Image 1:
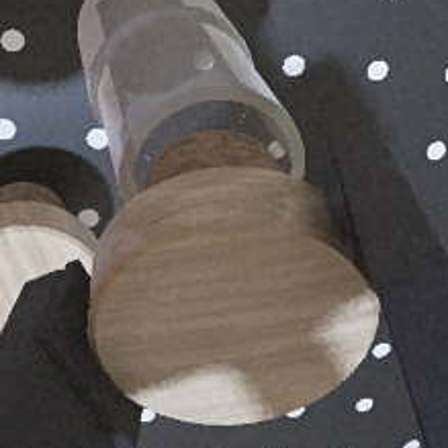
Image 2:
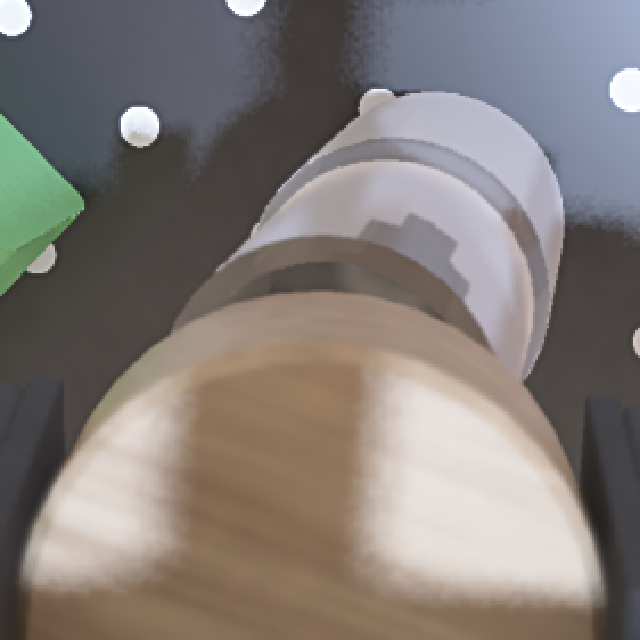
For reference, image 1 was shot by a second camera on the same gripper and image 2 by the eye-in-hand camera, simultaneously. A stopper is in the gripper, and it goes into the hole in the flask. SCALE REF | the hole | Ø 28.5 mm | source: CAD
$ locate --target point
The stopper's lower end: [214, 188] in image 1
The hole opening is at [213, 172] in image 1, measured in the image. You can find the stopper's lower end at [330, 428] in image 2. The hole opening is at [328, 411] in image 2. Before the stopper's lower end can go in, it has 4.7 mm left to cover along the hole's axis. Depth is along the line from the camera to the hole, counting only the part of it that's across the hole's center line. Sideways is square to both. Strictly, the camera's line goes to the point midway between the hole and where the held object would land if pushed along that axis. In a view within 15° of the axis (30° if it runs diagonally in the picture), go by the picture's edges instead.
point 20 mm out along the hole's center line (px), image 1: [240, 229]
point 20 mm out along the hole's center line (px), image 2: [282, 495]
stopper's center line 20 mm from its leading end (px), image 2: [321, 522]
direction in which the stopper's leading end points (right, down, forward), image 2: [0.00, -0.07, 1.00]
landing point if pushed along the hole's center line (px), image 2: [339, 411]
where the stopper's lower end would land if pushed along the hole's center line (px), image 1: [208, 176]

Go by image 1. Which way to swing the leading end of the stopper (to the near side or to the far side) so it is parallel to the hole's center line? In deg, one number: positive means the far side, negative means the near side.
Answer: 1

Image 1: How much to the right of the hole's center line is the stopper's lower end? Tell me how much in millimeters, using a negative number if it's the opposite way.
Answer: -1.0

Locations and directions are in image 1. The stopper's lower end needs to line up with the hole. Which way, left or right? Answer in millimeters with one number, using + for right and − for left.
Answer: 1.0

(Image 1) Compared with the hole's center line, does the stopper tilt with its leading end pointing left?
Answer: no

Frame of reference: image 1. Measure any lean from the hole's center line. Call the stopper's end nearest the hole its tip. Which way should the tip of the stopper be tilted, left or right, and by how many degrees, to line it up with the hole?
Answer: Left, 9 degrees
